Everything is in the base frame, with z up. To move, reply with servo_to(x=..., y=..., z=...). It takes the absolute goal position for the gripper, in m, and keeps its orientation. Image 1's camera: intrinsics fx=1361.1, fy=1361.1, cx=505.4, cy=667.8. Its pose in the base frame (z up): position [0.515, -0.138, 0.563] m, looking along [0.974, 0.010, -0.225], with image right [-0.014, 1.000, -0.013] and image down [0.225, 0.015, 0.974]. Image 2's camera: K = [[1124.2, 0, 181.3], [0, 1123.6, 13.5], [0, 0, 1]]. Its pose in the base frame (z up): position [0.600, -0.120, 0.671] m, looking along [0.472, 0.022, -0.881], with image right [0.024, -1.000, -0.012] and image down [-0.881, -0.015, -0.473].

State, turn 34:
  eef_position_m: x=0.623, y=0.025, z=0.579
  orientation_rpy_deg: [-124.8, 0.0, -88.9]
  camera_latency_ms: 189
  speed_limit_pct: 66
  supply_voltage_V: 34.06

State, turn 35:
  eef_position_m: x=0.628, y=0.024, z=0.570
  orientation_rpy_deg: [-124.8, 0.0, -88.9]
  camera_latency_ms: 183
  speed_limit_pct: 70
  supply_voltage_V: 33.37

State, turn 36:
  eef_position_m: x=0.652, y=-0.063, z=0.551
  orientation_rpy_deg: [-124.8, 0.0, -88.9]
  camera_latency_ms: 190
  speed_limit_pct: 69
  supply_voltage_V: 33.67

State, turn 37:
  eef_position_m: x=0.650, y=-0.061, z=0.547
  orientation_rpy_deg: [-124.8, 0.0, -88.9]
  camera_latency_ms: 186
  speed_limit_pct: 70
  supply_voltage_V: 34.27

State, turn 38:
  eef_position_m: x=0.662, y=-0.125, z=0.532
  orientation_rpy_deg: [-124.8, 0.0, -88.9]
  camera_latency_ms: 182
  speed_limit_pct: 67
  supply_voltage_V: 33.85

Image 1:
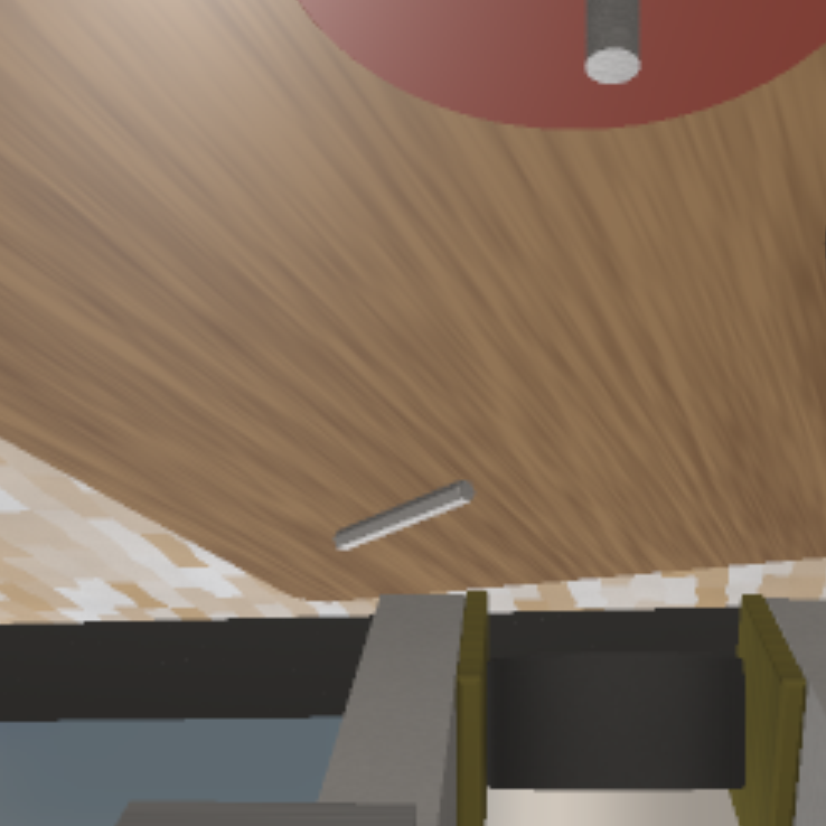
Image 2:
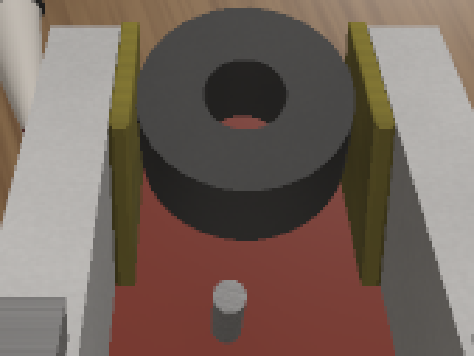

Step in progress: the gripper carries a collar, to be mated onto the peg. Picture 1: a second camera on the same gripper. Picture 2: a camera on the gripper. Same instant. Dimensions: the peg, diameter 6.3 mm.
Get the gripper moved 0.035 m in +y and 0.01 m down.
servo_to(x=0.662, y=-0.090, z=0.522)
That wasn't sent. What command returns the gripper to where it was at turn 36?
servo_to(x=0.652, y=-0.063, z=0.551)
